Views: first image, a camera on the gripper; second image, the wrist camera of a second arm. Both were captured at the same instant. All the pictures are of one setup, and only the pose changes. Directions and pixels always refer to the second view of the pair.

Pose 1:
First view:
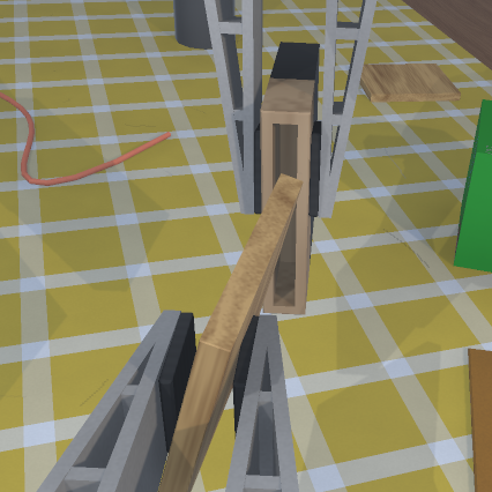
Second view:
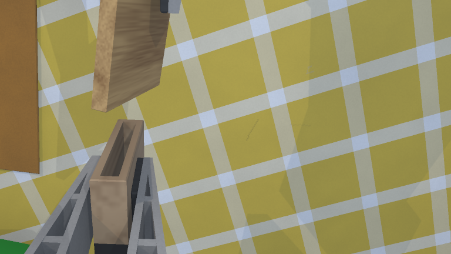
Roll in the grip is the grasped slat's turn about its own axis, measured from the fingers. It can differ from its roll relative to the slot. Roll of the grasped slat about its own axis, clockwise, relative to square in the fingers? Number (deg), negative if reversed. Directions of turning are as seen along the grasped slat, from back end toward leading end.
+15
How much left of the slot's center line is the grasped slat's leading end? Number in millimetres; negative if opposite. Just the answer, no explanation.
-4
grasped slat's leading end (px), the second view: (130, 95)
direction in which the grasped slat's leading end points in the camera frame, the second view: [-0.17, 0.90, 0.39]

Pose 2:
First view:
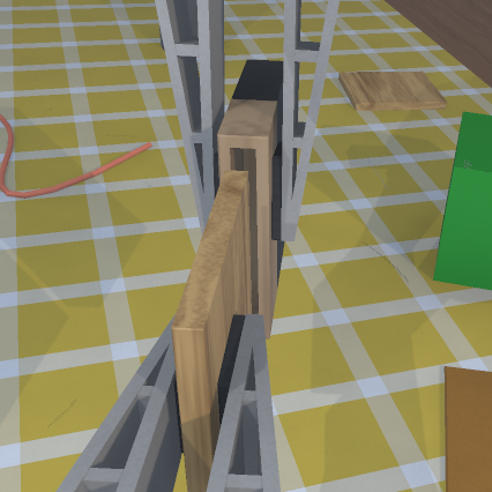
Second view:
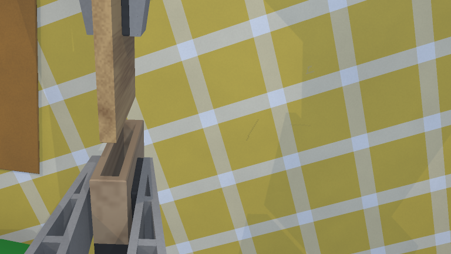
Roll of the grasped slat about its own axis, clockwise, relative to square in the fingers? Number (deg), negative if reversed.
0
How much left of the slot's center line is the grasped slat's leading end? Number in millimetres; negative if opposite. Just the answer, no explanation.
0
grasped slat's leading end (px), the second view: (120, 116)
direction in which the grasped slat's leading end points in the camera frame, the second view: [-0.03, 0.90, 0.43]

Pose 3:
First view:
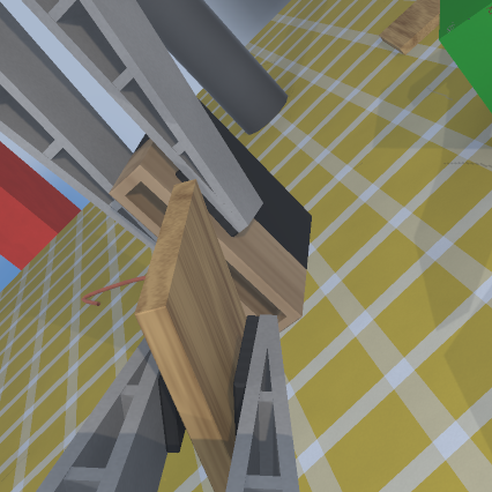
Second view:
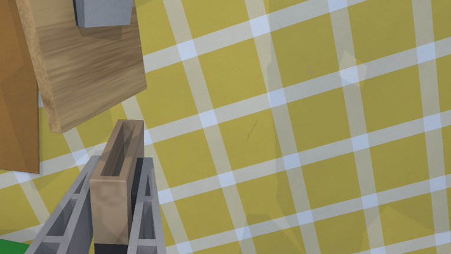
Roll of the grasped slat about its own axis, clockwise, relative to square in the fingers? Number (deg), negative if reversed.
-17
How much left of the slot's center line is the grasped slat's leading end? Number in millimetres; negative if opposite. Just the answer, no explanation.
+5
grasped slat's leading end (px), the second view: (105, 107)
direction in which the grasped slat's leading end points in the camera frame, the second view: [0.10, 0.90, 0.43]

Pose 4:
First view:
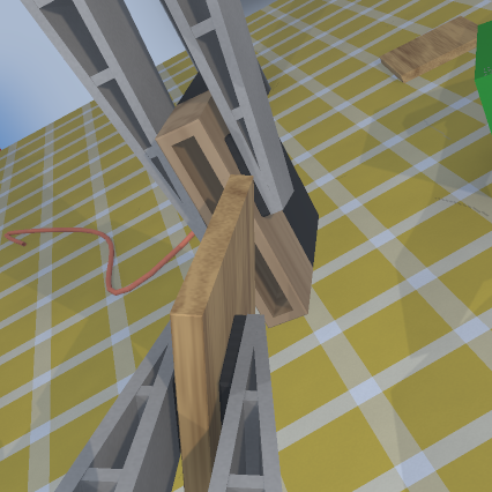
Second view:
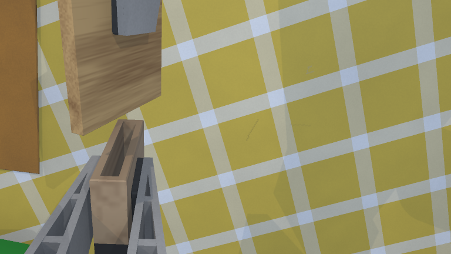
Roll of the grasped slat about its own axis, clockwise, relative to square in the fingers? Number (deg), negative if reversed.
0
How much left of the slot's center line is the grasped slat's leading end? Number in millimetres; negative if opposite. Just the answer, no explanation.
-1
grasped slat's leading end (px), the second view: (122, 112)
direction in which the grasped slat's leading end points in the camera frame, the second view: [-0.03, 0.89, 0.46]
